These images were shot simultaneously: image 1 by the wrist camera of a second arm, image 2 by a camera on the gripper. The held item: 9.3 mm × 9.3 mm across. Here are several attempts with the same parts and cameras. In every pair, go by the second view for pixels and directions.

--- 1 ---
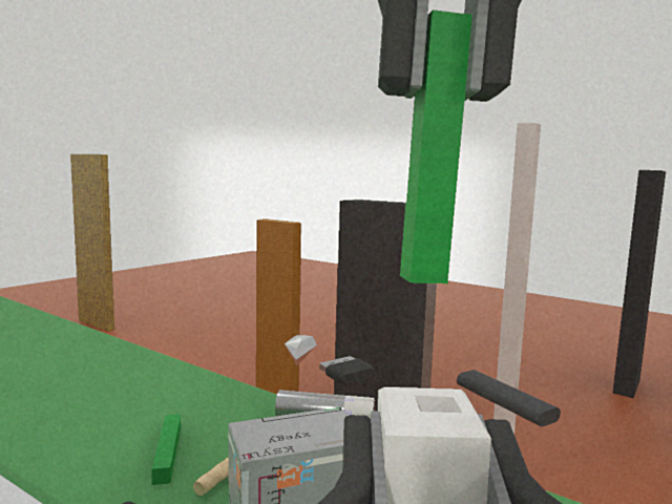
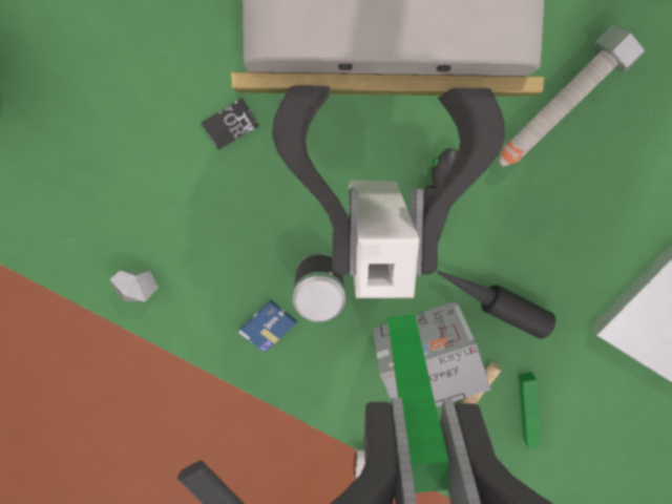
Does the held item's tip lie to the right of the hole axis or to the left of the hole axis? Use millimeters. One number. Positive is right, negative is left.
3.5

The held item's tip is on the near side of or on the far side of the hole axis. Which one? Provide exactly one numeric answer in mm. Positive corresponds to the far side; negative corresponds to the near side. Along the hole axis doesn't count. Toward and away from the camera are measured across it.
4.2

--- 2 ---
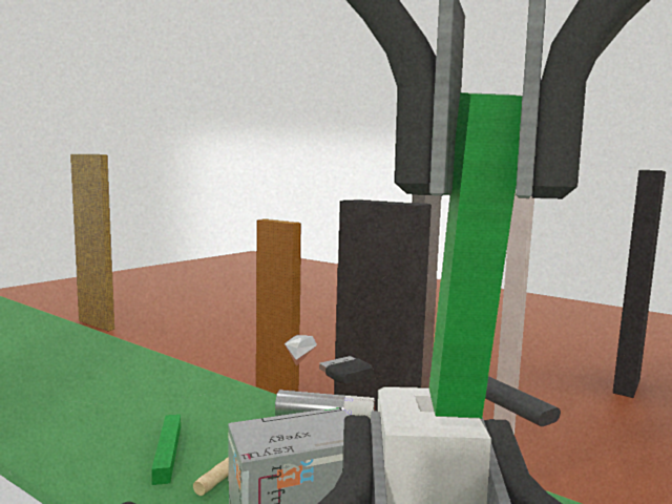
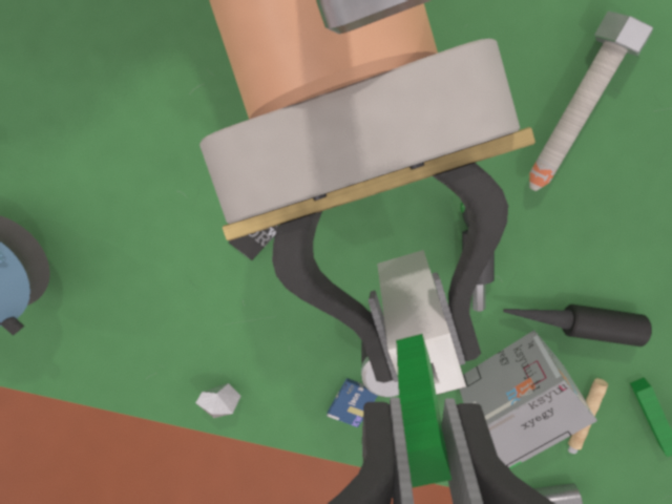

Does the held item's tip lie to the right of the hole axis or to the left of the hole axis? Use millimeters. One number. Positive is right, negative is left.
-1.7

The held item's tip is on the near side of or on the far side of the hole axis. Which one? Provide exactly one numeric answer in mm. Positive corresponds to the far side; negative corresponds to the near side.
-19.7
